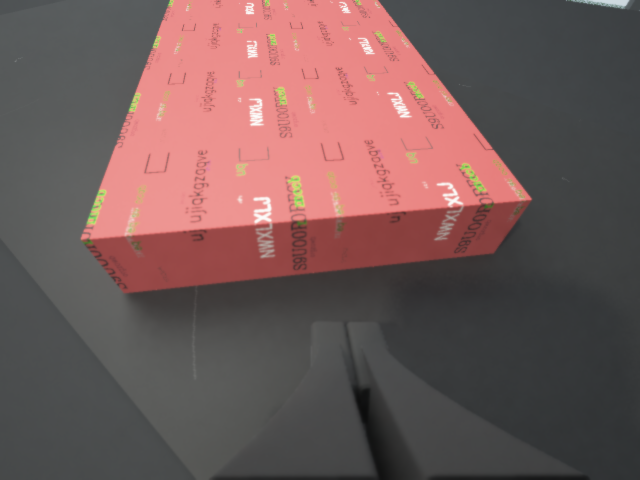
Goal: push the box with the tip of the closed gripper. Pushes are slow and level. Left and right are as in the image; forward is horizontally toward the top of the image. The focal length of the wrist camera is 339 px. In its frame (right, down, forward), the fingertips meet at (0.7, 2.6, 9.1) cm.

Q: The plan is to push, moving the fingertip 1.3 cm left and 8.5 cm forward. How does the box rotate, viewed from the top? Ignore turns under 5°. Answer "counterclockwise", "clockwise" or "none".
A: none

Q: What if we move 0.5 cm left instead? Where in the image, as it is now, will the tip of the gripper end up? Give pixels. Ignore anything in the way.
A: (327, 336)
